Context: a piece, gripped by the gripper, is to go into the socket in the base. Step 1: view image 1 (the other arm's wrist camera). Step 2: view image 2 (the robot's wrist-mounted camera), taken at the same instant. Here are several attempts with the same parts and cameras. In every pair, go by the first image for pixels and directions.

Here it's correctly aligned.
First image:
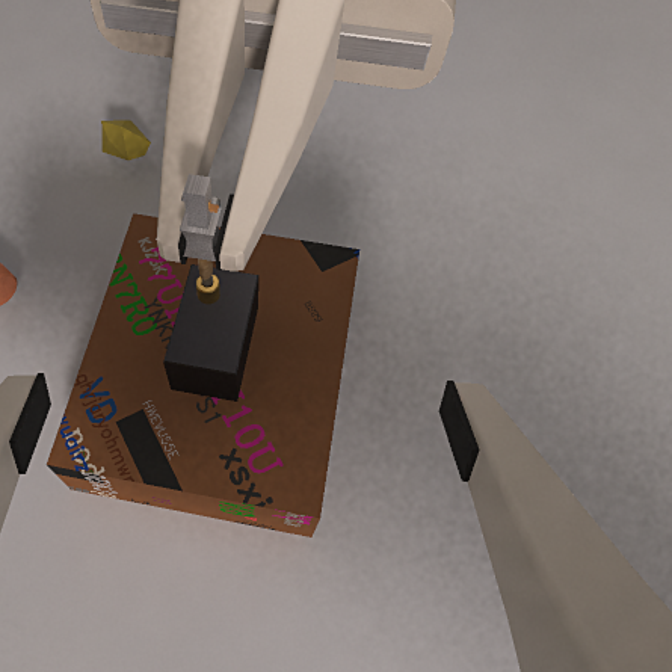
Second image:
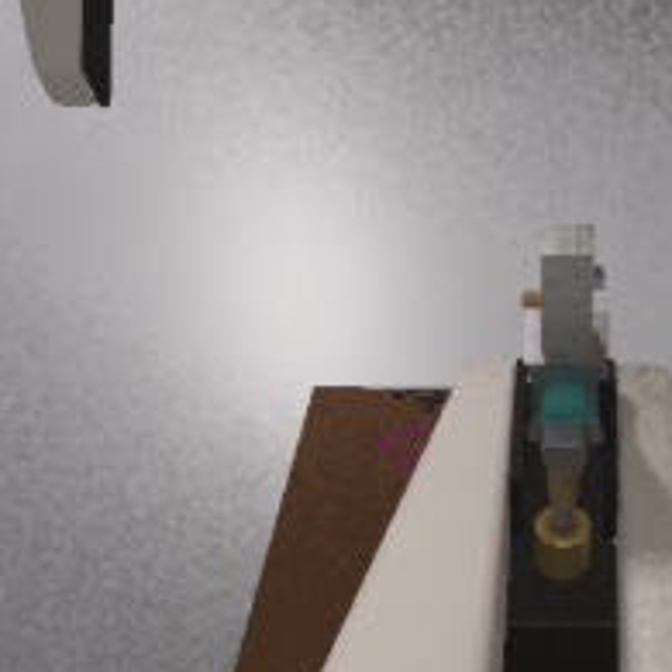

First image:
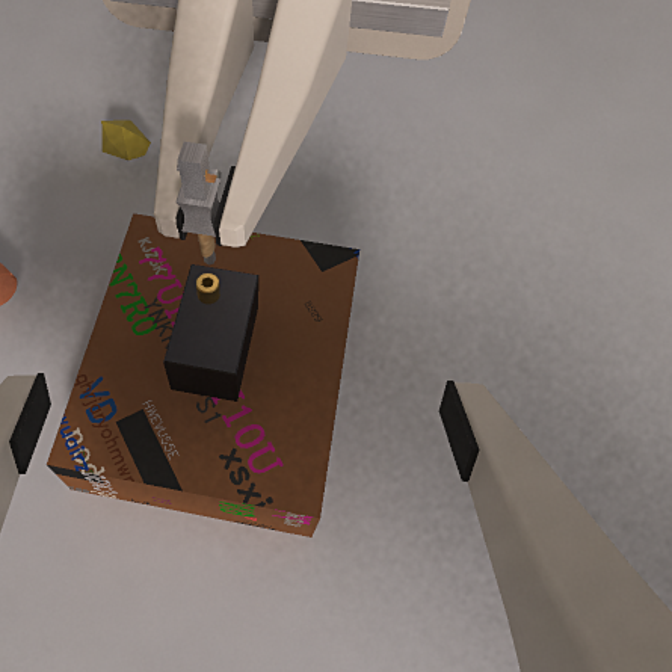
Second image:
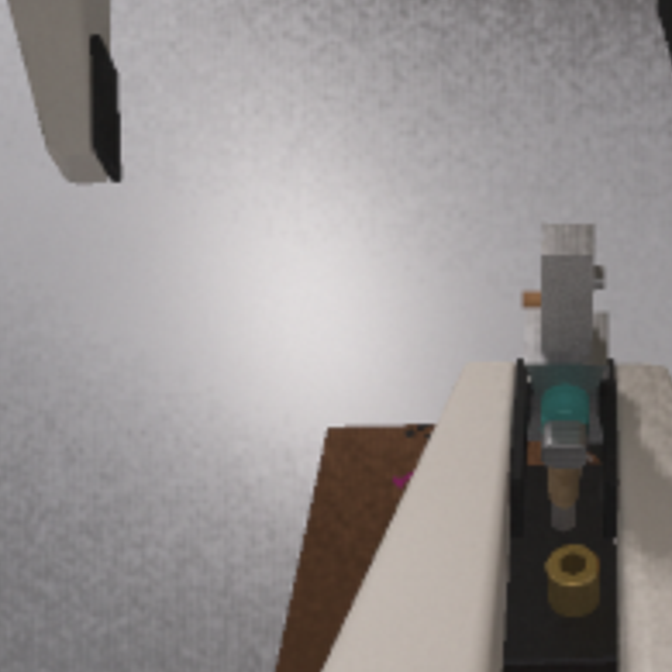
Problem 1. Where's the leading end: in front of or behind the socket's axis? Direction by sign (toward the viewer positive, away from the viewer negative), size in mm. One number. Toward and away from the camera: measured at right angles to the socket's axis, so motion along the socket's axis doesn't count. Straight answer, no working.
-1

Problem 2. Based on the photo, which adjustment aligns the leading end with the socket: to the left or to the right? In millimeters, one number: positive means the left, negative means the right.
2
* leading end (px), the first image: (210, 260)
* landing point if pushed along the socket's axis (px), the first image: (211, 279)
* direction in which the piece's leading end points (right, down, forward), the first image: [0.04, 0.44, 0.90]
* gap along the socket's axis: 11 mm

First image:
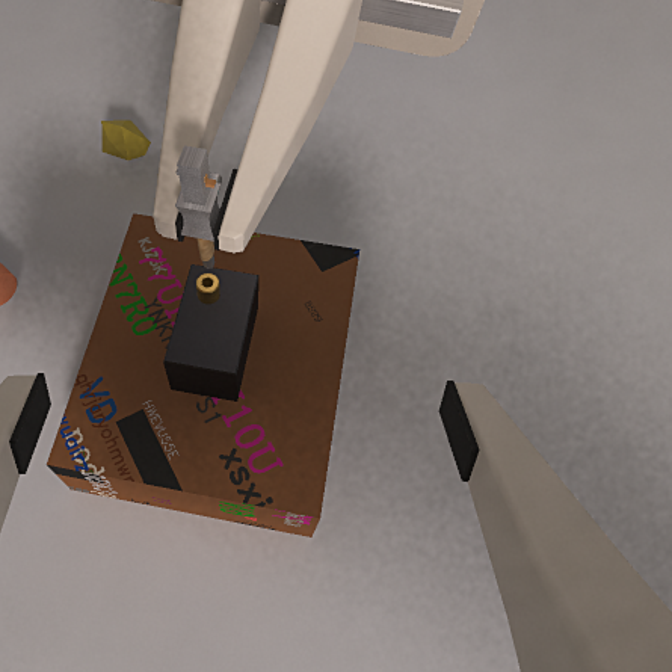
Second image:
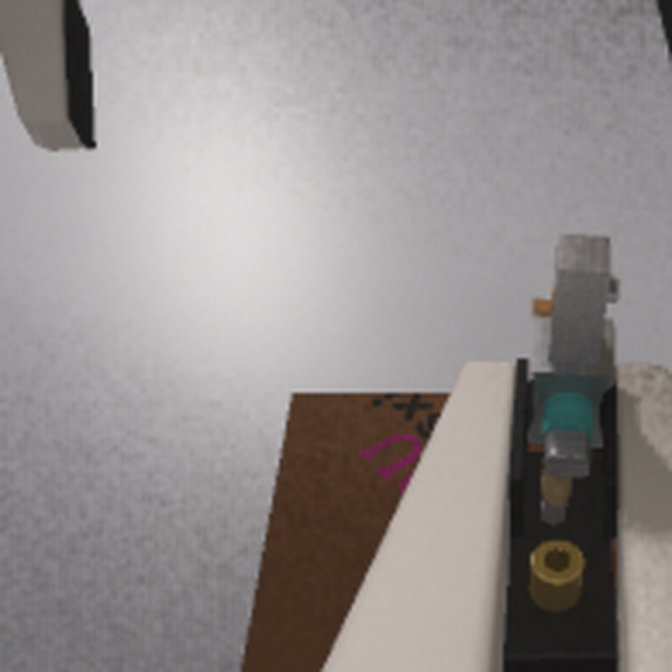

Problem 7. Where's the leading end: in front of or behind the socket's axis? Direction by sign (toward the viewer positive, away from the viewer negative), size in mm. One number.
0

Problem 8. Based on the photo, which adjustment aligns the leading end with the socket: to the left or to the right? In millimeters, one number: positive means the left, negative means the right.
1
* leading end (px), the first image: (209, 264)
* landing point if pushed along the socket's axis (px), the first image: (211, 282)
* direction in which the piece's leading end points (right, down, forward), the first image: [0.04, 0.44, 0.90]
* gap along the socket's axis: 11 mm

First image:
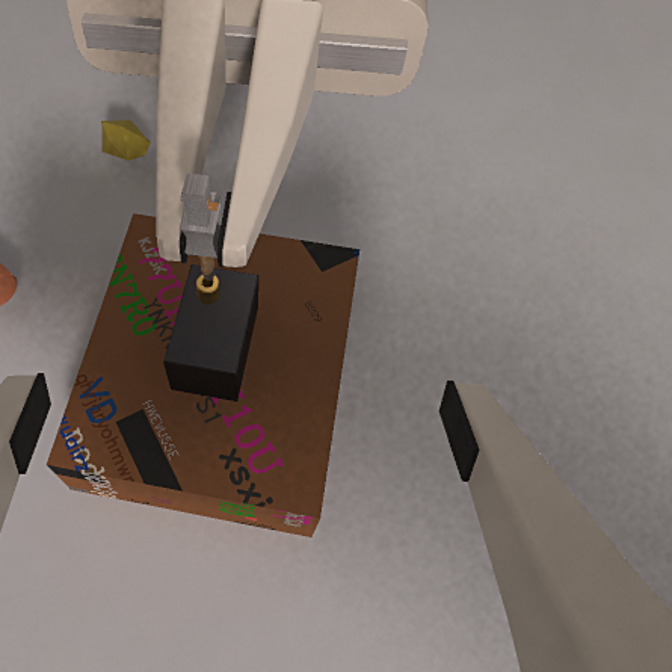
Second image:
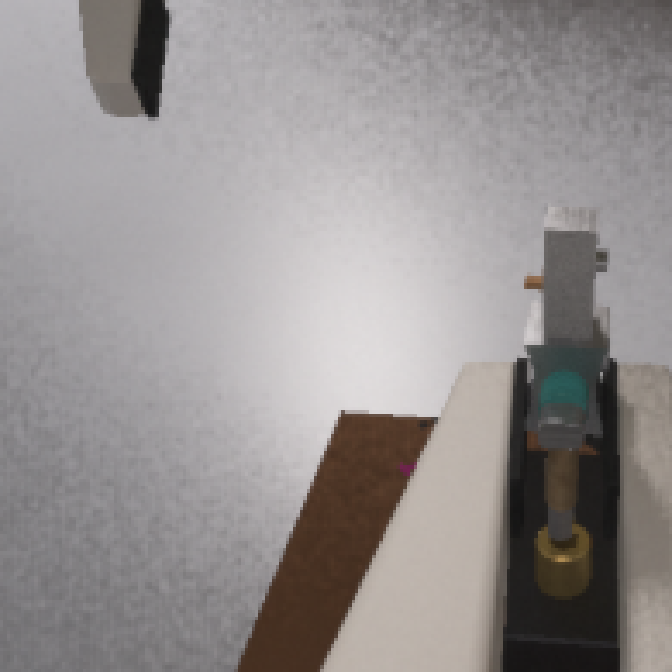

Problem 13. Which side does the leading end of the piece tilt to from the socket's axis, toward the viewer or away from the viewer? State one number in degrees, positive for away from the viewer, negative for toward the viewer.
3

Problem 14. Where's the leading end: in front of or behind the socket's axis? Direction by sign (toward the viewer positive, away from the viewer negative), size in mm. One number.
-1

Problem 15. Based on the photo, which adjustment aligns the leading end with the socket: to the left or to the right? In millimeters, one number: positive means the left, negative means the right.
1
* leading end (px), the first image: (209, 276)
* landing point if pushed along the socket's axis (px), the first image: (209, 279)
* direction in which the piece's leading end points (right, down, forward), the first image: [0.02, 0.39, 0.92]
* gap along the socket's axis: 2 mm

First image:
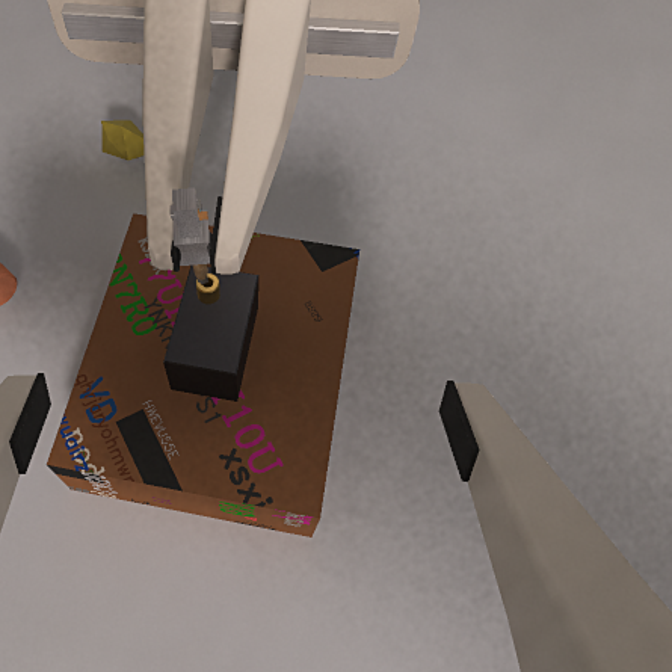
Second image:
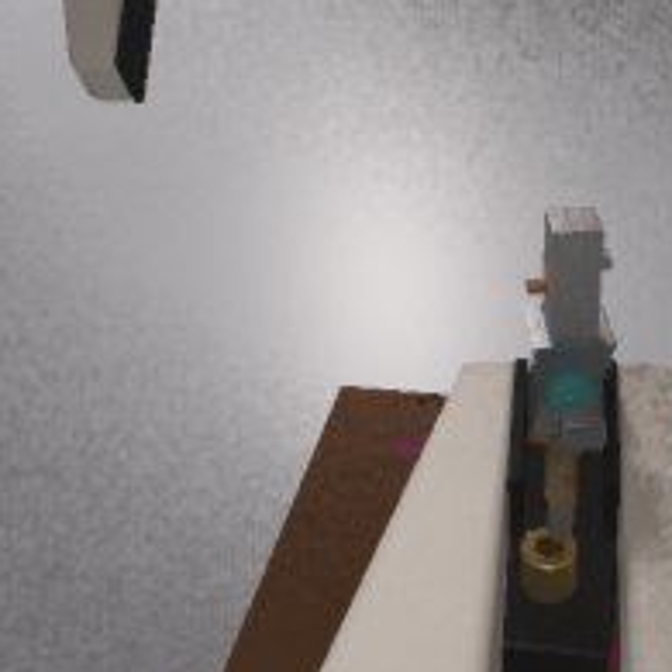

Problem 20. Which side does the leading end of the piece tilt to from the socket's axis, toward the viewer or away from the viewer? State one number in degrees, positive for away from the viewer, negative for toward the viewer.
7

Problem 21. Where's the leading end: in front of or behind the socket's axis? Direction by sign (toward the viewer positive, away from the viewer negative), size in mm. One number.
0

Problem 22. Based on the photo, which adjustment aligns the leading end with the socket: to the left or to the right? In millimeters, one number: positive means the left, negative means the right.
-1
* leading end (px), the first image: (203, 279)
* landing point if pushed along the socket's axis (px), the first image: (203, 283)
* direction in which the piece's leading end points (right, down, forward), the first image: [0.04, 0.32, 0.95]
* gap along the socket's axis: 2 mm

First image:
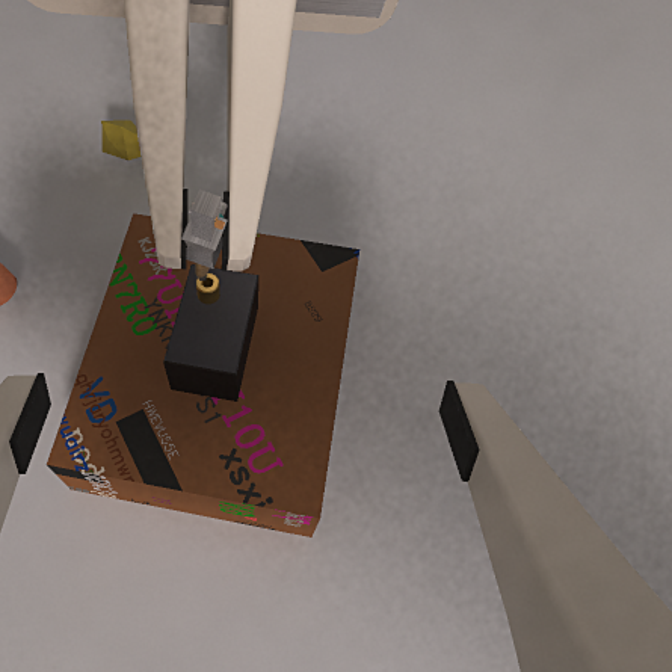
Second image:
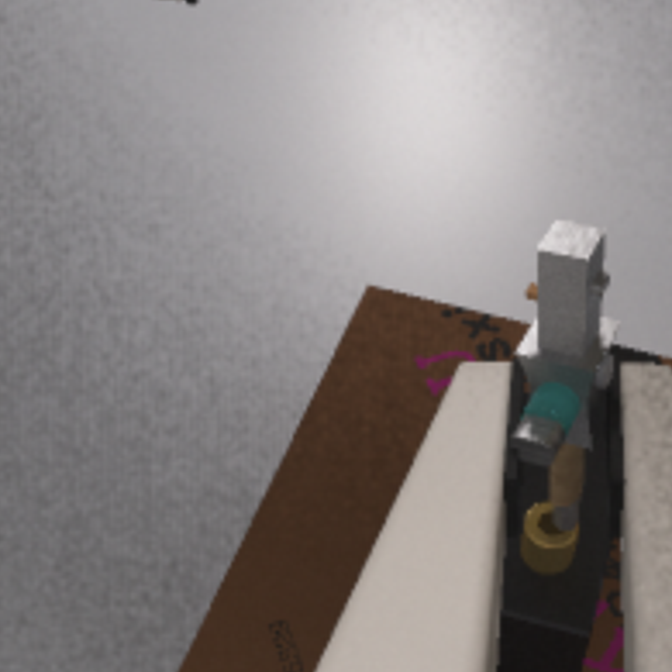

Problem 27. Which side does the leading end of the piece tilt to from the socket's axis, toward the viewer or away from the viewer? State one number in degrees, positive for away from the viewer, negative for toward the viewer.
11

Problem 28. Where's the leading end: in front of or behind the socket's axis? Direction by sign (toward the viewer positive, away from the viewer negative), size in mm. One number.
-1

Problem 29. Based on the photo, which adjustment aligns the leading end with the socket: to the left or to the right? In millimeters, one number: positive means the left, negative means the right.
-2
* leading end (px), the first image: (202, 276)
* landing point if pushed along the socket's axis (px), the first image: (202, 279)
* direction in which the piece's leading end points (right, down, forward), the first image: [-0.09, 0.28, 0.96]
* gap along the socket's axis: 2 mm
